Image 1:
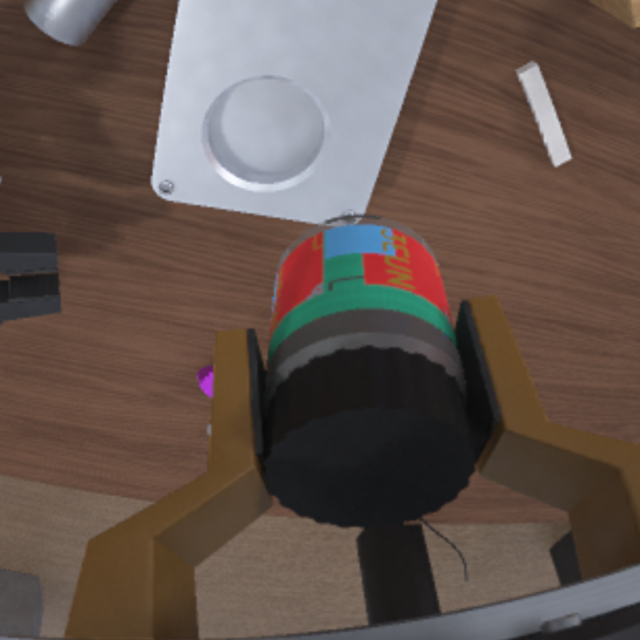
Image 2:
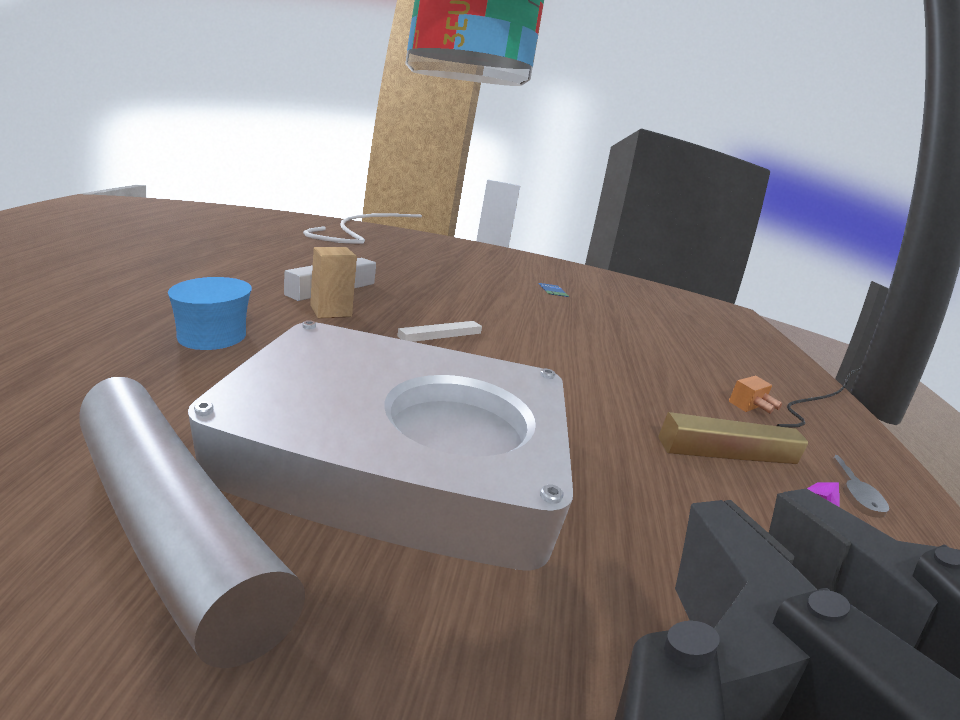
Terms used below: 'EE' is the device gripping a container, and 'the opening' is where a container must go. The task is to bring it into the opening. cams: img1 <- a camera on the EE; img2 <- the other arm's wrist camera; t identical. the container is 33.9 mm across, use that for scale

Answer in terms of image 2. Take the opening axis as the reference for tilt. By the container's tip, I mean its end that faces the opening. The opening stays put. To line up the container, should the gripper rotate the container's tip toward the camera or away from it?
Rotate the tip 6° toward the camera.

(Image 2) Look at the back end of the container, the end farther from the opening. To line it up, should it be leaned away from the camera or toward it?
Away

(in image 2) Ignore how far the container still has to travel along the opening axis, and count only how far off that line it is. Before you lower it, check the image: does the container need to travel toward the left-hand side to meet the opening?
No

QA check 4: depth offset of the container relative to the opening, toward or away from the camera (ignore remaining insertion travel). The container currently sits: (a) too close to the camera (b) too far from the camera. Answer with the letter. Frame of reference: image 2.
b

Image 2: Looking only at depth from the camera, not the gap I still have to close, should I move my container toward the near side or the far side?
Toward the near side.

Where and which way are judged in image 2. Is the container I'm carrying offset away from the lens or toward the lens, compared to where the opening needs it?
It's offset away from the lens.
